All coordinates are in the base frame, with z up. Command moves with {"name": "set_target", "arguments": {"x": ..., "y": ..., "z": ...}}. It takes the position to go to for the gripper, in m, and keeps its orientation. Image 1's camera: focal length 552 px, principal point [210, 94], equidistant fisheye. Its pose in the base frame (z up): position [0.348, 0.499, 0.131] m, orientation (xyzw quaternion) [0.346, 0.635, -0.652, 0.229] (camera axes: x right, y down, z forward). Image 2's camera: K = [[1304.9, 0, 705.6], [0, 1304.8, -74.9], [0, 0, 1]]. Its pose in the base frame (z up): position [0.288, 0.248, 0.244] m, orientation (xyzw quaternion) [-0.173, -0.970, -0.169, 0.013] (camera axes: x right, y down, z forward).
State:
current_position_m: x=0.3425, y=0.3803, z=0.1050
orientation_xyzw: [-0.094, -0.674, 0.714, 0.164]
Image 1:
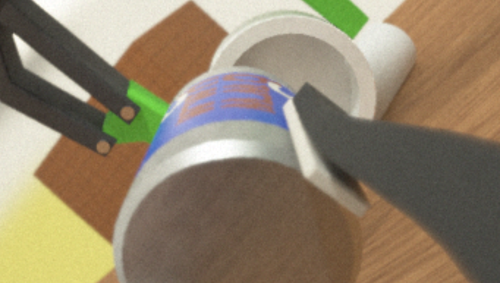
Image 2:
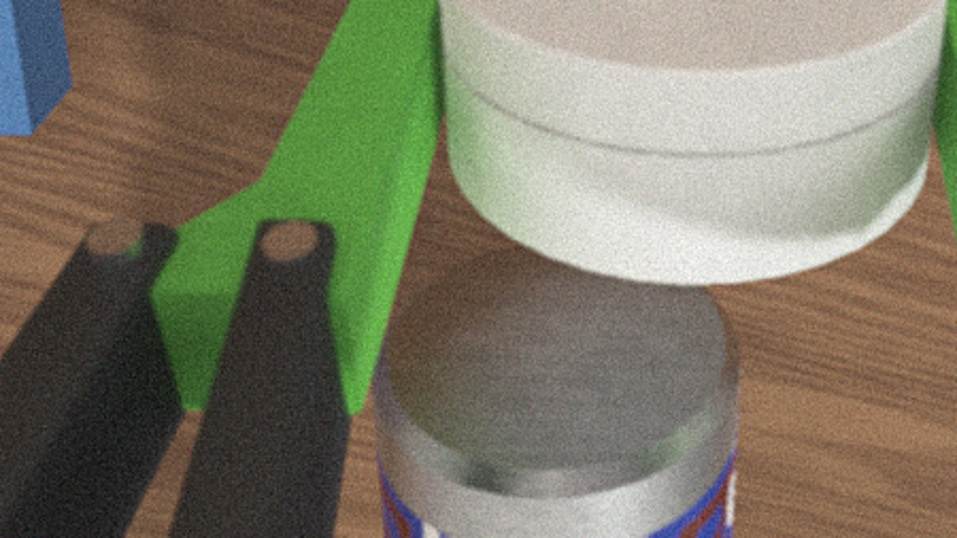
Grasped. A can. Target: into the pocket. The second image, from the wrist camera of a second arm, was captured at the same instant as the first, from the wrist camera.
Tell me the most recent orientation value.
[-0.094, -0.674, 0.714, 0.164]
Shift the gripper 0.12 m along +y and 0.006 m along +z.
{"name": "set_target", "arguments": {"x": 0.3425, "y": 0.5003, "z": 0.1110}}
